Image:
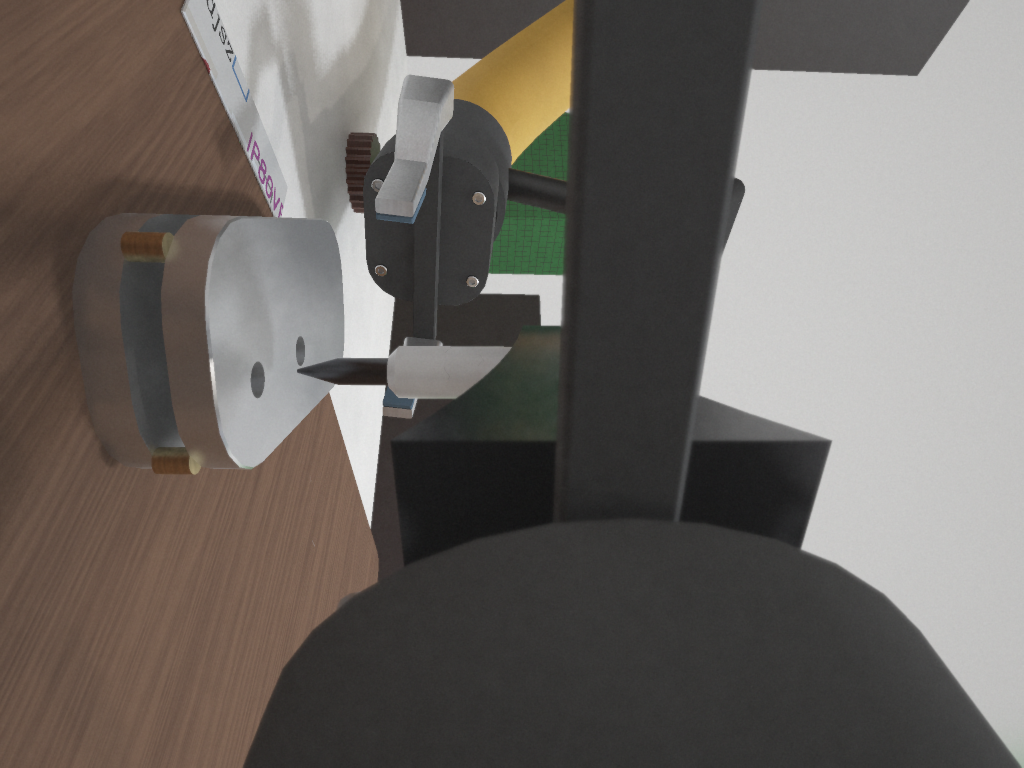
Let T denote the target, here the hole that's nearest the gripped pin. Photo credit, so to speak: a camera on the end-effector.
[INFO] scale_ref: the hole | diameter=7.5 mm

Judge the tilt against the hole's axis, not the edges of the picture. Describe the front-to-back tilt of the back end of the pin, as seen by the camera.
Leaning toward the camera
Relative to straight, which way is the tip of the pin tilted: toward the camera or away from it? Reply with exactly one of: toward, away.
away
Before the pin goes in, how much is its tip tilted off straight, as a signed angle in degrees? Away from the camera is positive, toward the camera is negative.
+3.1°
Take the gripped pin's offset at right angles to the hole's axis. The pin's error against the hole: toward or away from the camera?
Away
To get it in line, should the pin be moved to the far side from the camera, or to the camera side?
To the camera side, 8.4 mm.
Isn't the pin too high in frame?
Yes
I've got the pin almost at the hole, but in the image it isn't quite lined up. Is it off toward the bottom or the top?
top
